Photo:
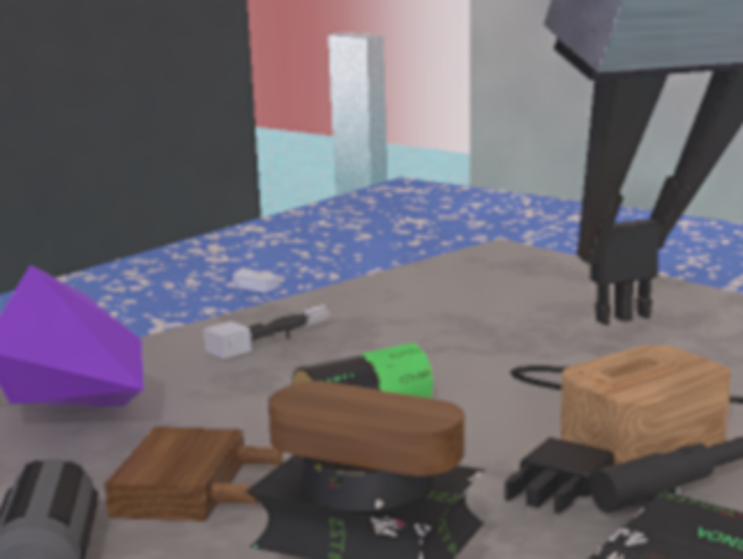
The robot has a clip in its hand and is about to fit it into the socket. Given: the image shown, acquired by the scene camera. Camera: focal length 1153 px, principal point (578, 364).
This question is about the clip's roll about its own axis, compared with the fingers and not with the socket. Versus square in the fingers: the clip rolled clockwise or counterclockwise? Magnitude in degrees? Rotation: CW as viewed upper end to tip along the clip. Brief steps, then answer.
Across its tip, its midline runs from (600, 323) to (646, 316)
Square in the fingers, that would run from (603, 324) to (642, 315)
So it's rolled about 12° clockwise
Answer: 12° clockwise
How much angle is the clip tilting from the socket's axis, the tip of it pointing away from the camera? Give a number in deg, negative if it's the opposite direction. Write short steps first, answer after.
If it were straight, the clip would be seen about 72° from end-on
It's seen about 74° from end-on
Its upper end leans 74 - 72 = 2° farther from the camera, so its tip points closer to the camera
Answer: -2
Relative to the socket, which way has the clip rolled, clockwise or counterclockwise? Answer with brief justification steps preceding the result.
Across its tip, its midline runs from (600, 323) to (646, 316)
Matched to the socket, that would run from (603, 324) to (642, 315)
So it's rolled about 12° clockwise
Answer: clockwise
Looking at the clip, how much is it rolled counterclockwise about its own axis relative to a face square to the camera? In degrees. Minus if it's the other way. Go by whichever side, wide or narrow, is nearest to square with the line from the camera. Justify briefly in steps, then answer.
Across its tip, its midline runs from (600, 323) to (646, 316)
Square to the camera, that would run from (596, 319) to (650, 320)
So it's rolled about 32° counterclockwise
Answer: 32
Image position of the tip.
(623, 320)
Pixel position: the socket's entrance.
(629, 367)
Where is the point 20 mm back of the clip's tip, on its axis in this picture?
(624, 271)
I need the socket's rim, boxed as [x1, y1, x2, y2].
[599, 358, 659, 377]
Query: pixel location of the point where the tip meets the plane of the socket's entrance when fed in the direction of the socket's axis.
(622, 345)
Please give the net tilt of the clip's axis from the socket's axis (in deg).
3
